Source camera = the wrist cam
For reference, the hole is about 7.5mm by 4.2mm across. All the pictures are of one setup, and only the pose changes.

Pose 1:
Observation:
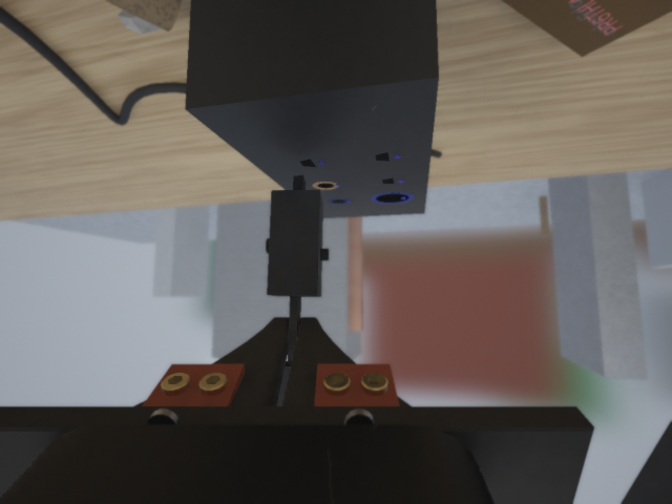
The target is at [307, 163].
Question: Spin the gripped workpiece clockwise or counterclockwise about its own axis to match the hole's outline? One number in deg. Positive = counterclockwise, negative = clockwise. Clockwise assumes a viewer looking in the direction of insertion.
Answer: 10

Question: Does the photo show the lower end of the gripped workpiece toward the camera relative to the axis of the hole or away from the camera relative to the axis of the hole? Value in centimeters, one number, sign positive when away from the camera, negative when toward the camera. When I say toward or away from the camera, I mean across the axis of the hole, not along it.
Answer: -0.1

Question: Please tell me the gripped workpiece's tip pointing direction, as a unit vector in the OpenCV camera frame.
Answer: [0.02, -0.99, 0.15]

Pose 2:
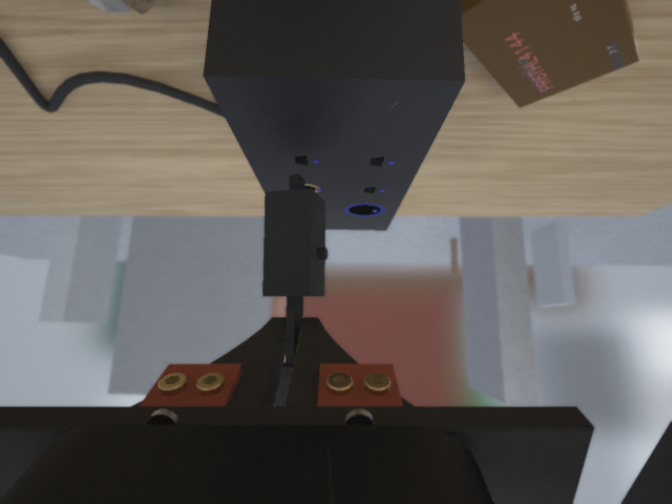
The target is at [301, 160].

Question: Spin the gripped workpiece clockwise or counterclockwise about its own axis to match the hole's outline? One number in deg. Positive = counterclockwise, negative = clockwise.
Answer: -15

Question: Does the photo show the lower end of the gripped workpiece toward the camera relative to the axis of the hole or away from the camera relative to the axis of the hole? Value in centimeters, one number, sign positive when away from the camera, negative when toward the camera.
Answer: 0.0

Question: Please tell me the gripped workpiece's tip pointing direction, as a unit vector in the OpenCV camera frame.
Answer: [0.00, -0.99, 0.12]

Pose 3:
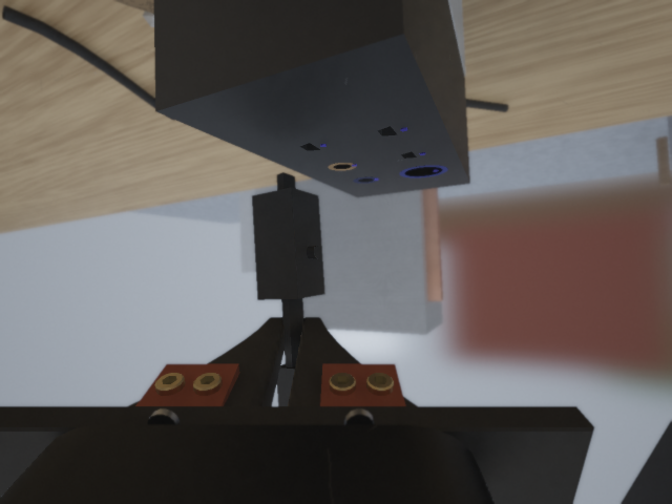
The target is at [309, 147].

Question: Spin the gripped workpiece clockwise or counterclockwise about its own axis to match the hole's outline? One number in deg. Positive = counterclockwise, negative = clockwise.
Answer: -3

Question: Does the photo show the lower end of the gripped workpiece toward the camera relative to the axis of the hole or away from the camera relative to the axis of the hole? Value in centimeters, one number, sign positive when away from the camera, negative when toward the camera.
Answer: 0.4

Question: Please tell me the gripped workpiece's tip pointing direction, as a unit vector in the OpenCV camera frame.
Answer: [-0.07, -1.00, 0.06]

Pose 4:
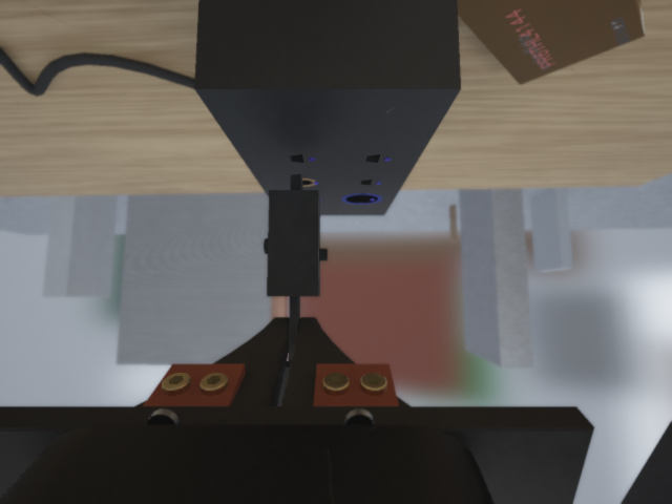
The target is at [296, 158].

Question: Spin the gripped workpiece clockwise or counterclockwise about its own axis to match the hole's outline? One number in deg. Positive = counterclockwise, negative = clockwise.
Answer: 0

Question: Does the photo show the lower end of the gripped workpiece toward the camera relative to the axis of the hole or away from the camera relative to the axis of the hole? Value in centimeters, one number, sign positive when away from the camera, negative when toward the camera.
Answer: 0.0

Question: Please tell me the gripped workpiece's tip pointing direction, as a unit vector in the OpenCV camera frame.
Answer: [0.00, -0.99, 0.12]

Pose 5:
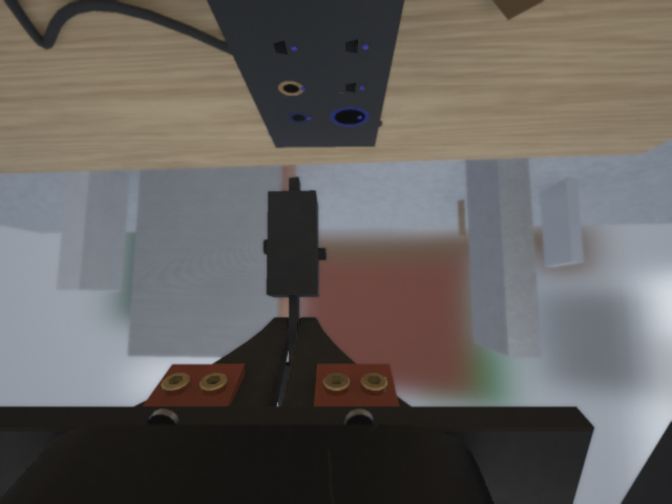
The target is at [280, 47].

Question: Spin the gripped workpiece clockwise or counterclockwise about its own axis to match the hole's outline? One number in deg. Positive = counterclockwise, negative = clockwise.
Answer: 1

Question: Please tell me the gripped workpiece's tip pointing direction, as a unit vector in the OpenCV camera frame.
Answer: [-0.02, -0.98, 0.18]

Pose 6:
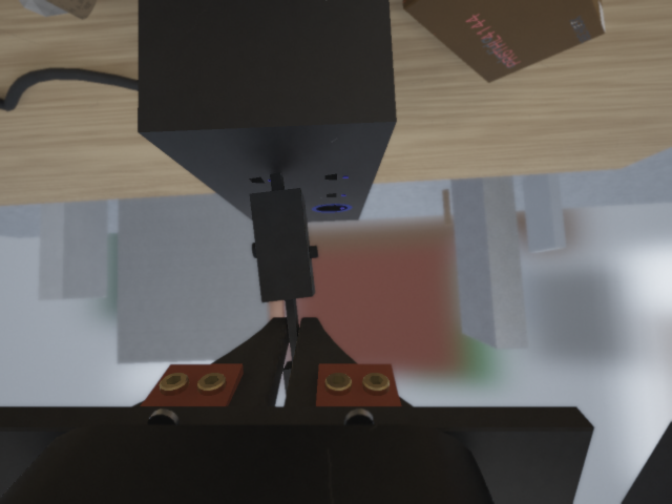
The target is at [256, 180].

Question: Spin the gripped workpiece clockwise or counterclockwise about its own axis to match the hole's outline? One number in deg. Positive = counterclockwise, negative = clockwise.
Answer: 0

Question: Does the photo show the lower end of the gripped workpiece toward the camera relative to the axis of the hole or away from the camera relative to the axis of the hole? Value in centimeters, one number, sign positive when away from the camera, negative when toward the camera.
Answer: -0.9

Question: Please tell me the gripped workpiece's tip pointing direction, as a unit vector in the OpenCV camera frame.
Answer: [-0.12, -0.99, 0.04]

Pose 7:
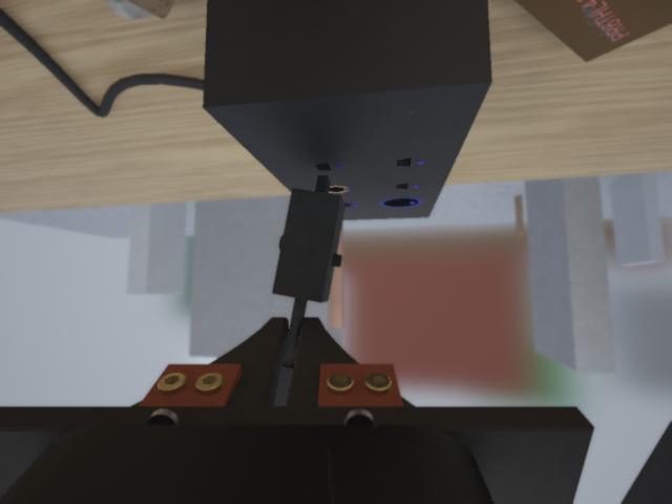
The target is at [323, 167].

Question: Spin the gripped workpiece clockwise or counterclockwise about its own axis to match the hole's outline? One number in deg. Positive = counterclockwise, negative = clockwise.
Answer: 3

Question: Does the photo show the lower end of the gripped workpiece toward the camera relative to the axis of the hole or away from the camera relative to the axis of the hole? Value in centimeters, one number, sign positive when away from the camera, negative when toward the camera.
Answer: 0.3

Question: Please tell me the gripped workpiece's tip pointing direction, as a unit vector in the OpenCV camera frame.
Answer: [0.18, -0.98, 0.07]
